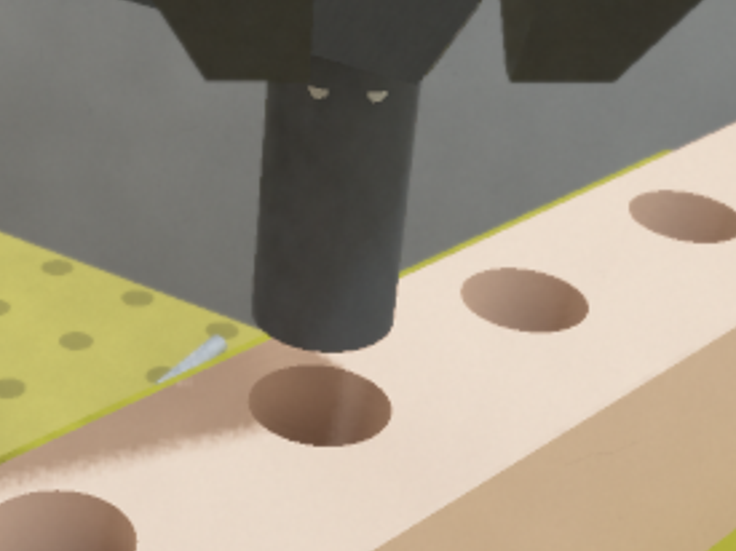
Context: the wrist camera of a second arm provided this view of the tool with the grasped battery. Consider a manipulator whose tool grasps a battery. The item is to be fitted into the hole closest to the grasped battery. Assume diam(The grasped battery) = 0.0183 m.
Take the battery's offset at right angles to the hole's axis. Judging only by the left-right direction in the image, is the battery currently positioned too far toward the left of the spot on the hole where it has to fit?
Yes

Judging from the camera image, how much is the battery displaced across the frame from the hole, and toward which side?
1 mm toward the left
